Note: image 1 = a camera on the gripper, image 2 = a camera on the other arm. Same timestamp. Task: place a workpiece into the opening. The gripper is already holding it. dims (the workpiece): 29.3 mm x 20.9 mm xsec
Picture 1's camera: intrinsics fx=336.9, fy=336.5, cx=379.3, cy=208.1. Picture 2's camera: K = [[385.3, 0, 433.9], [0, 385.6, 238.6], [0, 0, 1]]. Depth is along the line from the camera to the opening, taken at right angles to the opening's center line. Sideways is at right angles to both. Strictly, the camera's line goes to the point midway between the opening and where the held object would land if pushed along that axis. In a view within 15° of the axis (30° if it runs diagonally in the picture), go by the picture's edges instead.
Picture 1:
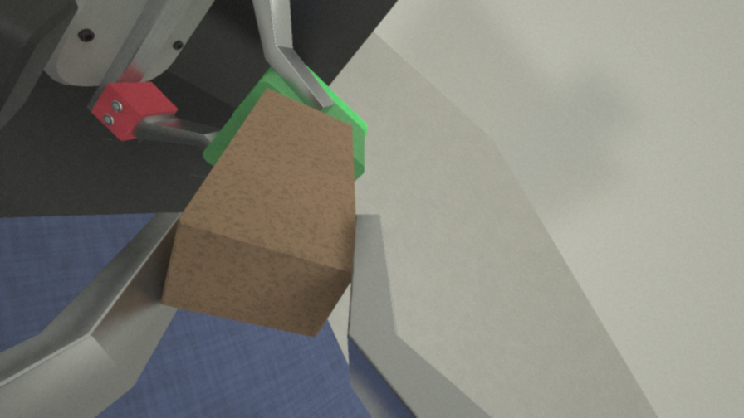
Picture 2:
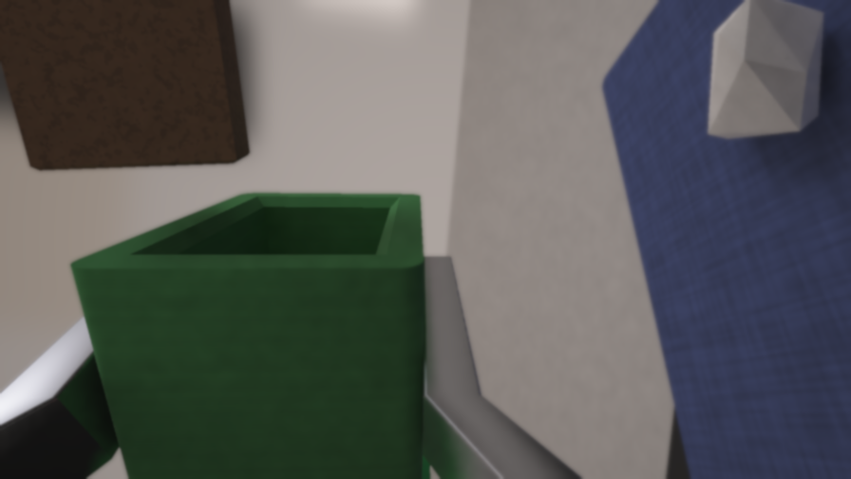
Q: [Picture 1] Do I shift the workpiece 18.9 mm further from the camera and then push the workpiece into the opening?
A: No. Tilt the workpiece's tail end 2° to the left, pivoting on its tip. Roll it 19° clockwise, as seen from its tail end. Then make that move, and push it straight in.
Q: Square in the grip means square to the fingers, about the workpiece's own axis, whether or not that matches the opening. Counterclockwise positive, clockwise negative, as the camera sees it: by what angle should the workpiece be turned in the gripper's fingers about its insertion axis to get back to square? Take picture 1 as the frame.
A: 26°
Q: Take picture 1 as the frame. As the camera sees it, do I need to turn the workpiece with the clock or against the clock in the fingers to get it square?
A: against
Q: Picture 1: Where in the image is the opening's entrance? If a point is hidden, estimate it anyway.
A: (285, 163)
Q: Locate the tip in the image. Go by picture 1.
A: (300, 134)
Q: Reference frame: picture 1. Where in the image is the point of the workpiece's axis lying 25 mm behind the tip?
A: (291, 168)
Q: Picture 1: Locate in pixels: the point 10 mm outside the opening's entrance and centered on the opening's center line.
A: (280, 175)
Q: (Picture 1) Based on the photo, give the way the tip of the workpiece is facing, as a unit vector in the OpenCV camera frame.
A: [-0.08, -0.57, 0.81]
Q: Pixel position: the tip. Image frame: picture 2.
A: (171, 161)
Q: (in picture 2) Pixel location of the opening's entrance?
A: (304, 217)
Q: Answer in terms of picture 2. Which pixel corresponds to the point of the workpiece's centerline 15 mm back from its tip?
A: (152, 56)
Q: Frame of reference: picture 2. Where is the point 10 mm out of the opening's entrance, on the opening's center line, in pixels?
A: (299, 160)
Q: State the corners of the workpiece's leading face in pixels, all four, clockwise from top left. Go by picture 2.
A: (39, 170), (126, 159), (247, 155), (233, 164)
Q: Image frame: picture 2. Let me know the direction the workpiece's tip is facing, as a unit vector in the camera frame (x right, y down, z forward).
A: [0.02, 0.97, 0.26]
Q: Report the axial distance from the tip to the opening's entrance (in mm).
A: 10.1
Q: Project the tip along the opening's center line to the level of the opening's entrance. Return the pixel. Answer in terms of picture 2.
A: (182, 224)
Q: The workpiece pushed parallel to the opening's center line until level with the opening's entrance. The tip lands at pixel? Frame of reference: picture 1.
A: (305, 123)
